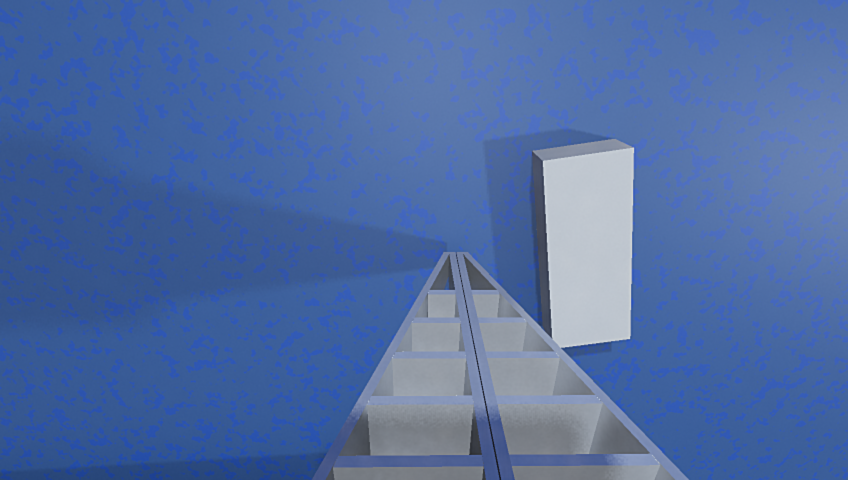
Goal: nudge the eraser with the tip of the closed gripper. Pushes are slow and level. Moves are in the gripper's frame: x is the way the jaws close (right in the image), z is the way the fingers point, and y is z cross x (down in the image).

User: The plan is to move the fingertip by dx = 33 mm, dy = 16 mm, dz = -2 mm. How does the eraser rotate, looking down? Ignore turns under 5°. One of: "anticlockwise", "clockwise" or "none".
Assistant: anticlockwise
